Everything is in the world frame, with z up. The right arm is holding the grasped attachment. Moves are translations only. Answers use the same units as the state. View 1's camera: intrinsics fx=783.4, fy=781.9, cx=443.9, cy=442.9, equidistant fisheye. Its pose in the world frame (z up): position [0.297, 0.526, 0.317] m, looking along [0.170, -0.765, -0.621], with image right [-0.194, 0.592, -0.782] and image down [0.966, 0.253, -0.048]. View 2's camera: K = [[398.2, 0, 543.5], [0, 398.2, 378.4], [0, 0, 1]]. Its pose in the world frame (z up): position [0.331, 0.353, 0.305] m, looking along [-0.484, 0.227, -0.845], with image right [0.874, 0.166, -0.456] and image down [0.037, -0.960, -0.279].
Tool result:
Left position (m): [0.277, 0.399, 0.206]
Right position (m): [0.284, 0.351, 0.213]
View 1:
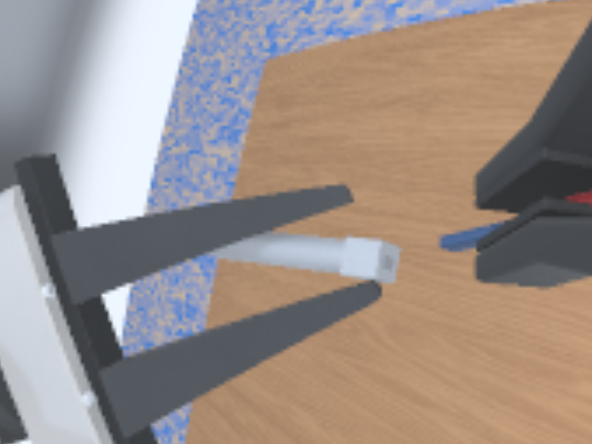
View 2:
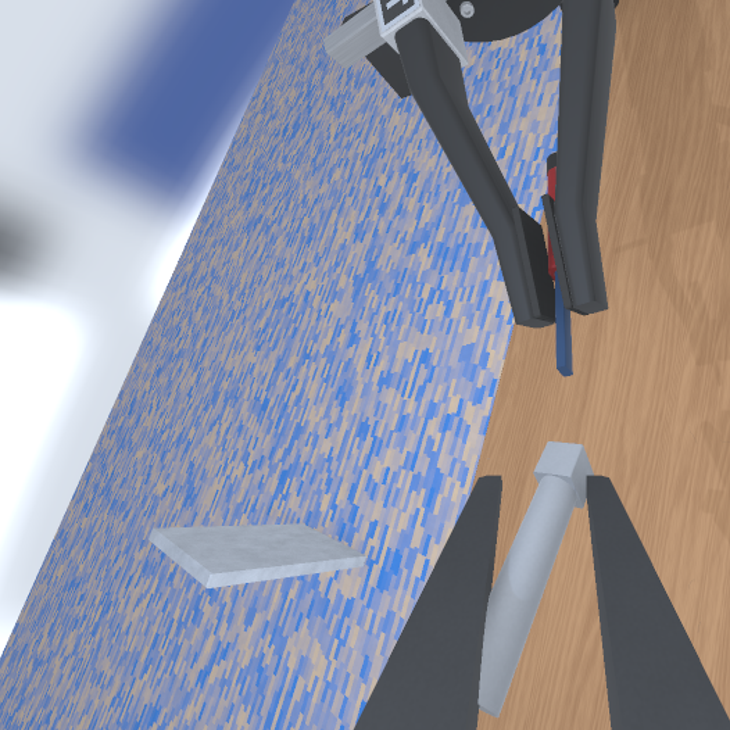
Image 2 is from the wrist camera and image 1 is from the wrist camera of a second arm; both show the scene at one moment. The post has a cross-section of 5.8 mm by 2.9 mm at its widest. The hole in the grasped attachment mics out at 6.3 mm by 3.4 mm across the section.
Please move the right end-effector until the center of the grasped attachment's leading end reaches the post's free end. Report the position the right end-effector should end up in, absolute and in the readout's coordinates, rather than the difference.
[0.278, 0.374, 0.213]
